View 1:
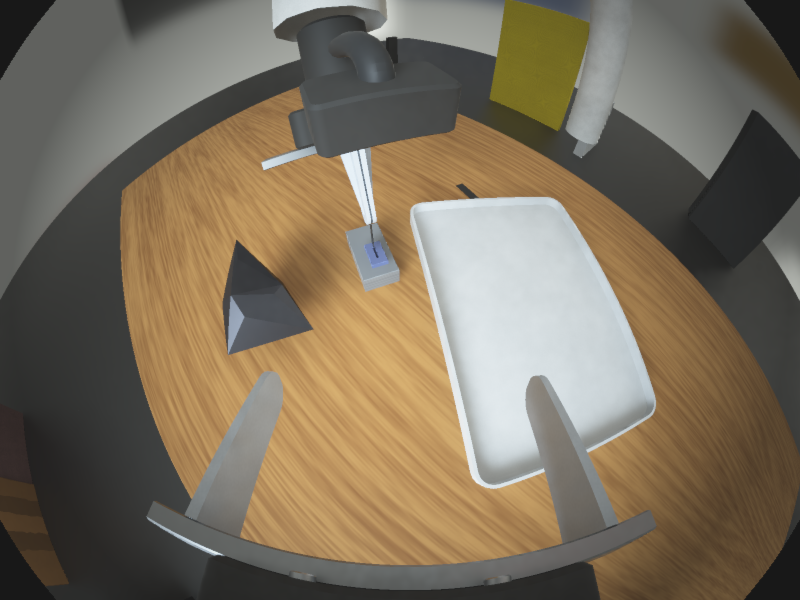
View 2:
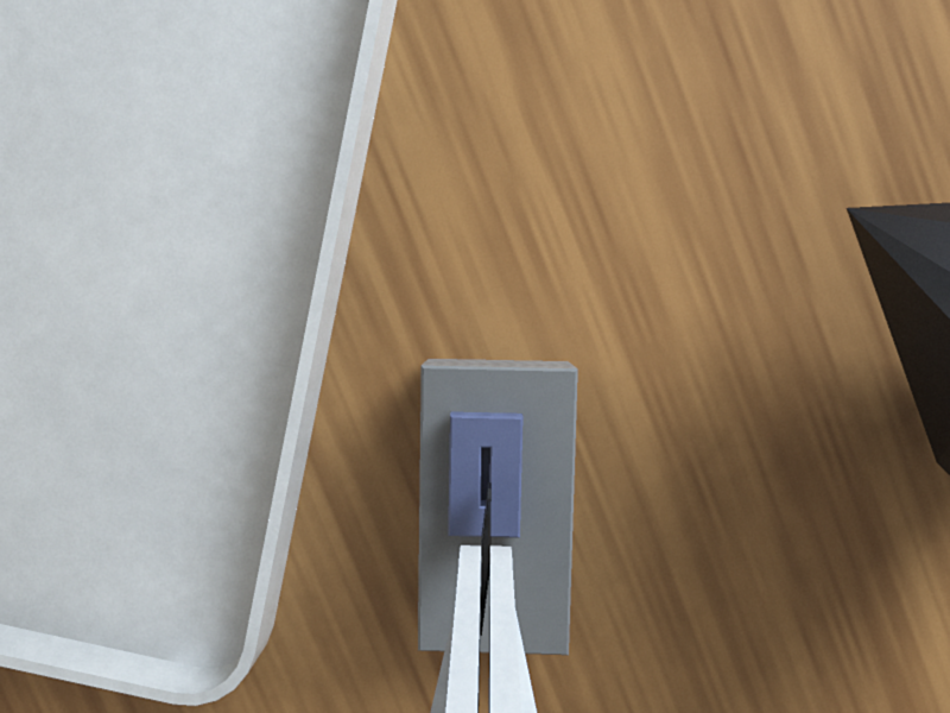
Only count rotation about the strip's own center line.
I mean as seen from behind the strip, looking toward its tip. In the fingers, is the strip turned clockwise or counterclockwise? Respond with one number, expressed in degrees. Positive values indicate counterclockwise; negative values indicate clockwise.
-6
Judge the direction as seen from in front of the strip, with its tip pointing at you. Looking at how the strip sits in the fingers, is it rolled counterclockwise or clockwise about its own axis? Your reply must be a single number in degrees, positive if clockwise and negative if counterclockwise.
-6
